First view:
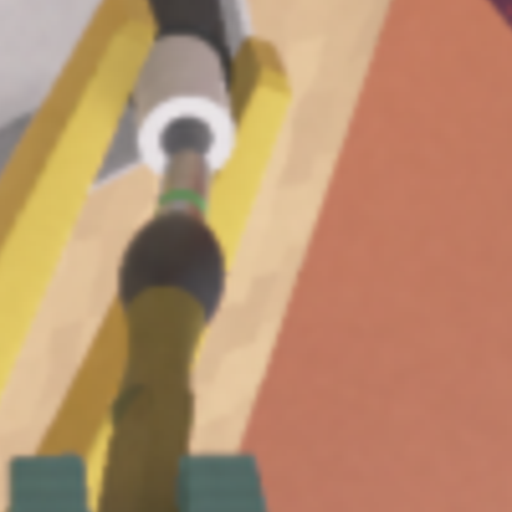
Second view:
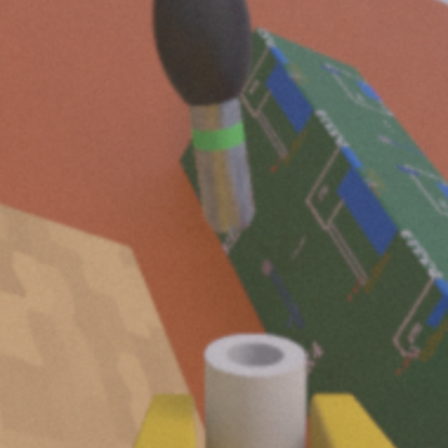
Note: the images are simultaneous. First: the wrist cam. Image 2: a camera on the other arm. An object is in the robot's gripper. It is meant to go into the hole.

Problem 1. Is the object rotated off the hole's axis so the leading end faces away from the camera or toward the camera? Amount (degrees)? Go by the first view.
2.2° away
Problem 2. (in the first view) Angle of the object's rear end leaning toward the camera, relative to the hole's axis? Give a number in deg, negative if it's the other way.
+2.2
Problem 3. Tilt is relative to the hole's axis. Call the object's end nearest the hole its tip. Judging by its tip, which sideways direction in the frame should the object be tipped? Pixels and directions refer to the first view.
Left
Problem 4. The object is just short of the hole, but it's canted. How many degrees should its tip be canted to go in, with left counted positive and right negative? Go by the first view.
+8.2°
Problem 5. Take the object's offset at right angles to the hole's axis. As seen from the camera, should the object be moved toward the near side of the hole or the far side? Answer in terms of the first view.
far
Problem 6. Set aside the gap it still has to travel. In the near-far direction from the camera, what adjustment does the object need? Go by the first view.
Move it farther from the camera.
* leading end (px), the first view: (188, 167)
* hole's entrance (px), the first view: (186, 139)
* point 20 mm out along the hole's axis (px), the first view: (199, 226)
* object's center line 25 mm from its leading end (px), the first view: (170, 284)
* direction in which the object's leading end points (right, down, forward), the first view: [0.17, -0.60, 0.78]
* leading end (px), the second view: (231, 225)
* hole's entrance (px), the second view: (255, 354)
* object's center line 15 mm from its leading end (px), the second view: (212, 100)
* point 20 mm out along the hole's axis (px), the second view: (254, 183)
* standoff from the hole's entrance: 0.0140 m
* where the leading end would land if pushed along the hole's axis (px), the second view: (231, 342)
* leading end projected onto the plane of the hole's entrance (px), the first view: (179, 109)
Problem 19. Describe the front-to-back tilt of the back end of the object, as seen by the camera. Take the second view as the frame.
Leaning toward the camera
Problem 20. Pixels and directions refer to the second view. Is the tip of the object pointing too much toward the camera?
No
